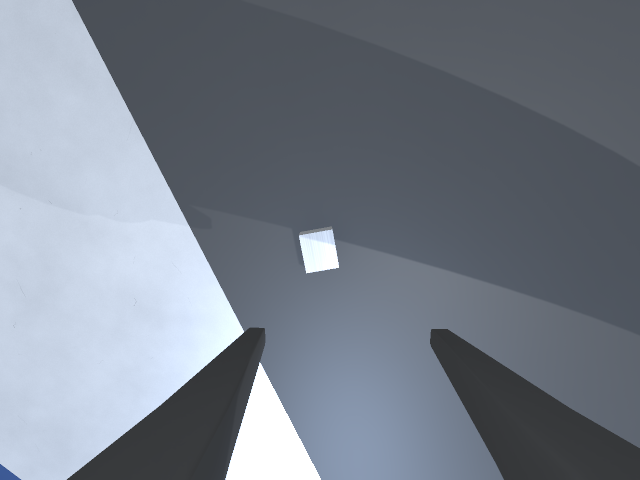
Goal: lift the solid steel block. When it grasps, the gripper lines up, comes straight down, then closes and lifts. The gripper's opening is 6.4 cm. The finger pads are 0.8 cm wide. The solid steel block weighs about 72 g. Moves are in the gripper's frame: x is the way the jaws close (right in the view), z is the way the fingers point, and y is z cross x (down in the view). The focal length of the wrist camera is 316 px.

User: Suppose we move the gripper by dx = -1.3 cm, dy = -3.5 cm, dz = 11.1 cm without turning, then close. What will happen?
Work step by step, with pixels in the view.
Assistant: Open fingertips: (273, 214) and (363, 214)
Their height above the table: 0.5 cm
Way in: clear.
Between the pads: nothing. They close 0.6 cm to the side of it.
Answer: The fingers miss it, and close on air.
